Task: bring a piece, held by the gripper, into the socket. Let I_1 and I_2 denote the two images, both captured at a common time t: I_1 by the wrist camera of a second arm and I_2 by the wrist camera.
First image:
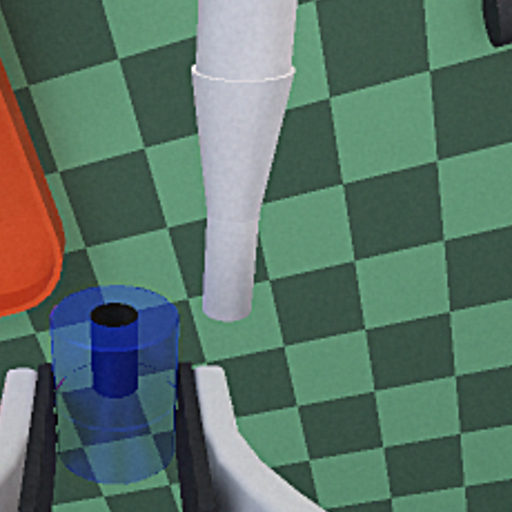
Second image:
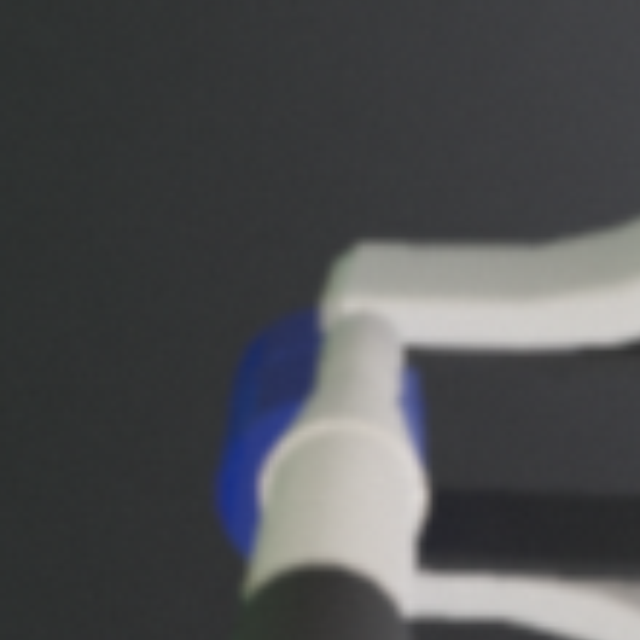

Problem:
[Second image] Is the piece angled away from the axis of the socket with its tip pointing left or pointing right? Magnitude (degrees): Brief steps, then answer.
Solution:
Tip at (363, 345)
50 mm back along its center line: (325, 614)
If it were straight, that would be at (354, 617)
The difference has a component of 28.5 px left
At about 15.34 px/mm, that's 28.5 / 15.34 = 1.9 mm
Its tail end leans asin(1.9 / 50) = 2° that way, so its tip points right
=> 2° right
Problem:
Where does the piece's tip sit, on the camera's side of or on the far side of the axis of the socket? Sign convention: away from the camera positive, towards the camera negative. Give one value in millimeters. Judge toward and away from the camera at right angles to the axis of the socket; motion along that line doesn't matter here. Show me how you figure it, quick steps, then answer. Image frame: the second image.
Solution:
The second image: tip at (363, 345), socket at (319, 496)
The first image: tip at (226, 310), socket at (114, 314)
Let g be the gap along the axis, d the offset away from the second image's camera, and s the offset to the right in the second image
s ≈ 3.1 mm
In the second image it looks -12.9 mm out along the axis: 0.41 g + 0.91 d - 0.02 s = -12.9
In the first image it looks 0.3 mm out along the axis: 0.87 g + 0.02 d - 0.5 s = 0.3
Solving: g = 2.5 mm, d = -15.2 mm
=> -15.2
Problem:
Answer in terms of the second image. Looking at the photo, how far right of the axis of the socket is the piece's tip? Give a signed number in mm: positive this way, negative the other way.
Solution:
3.1
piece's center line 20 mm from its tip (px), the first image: (236, 163)
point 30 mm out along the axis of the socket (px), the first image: (111, 96)
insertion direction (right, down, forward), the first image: [0.03, 0.81, 0.58]
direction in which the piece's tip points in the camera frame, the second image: [0.12, -0.48, 0.87]
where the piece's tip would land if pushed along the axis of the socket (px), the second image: (363, 334)
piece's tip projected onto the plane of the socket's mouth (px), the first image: (225, 326)
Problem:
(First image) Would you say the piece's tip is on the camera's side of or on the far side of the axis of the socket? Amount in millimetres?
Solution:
2.7 mm to the camera's side
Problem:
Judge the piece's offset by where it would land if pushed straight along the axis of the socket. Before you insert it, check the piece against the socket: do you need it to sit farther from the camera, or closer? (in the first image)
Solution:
Farther
